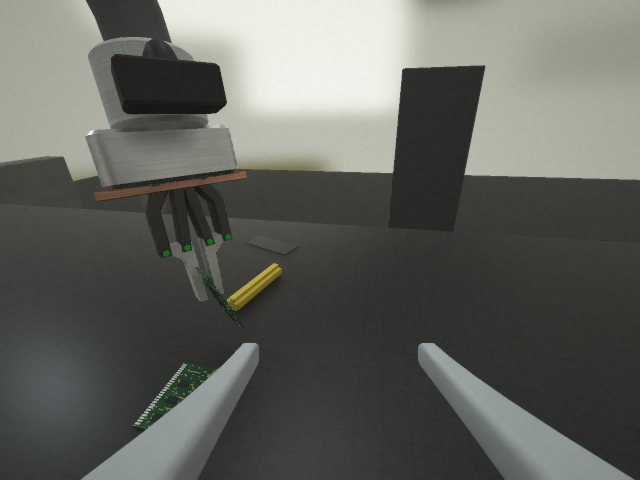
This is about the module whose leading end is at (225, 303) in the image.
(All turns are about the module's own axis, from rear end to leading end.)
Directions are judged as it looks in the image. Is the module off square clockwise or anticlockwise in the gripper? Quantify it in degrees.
anticlockwise, 17 degrees
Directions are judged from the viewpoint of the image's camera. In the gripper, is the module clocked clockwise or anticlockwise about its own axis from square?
anticlockwise
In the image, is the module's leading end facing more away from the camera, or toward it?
toward
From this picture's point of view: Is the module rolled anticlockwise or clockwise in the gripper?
anticlockwise
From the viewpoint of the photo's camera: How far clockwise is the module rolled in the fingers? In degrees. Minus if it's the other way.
-17
